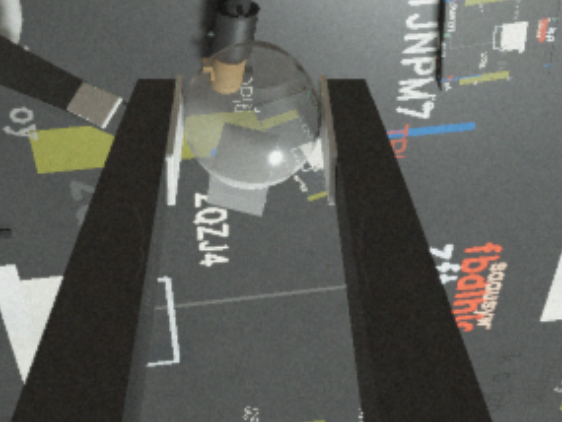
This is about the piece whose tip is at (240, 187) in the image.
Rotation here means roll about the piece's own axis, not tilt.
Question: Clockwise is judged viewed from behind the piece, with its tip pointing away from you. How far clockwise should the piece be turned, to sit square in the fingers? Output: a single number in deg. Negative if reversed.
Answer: -12.0

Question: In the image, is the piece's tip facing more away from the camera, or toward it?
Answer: away
